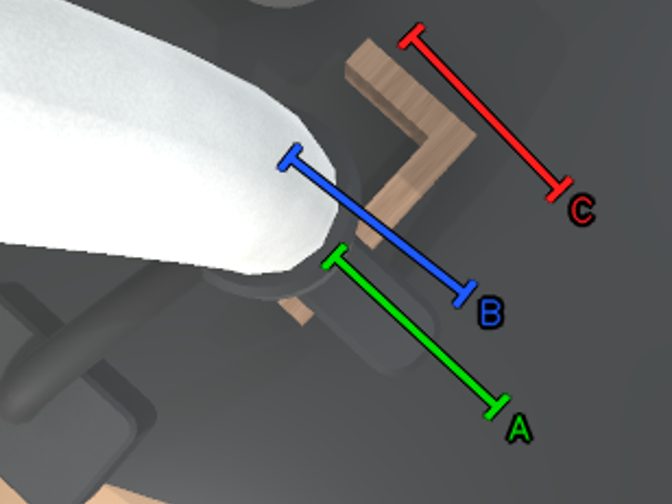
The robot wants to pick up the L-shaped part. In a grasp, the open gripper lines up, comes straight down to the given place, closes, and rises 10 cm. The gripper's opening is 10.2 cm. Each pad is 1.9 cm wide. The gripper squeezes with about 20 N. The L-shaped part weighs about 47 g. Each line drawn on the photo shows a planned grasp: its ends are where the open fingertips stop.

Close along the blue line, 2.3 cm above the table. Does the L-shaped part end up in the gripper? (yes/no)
yes
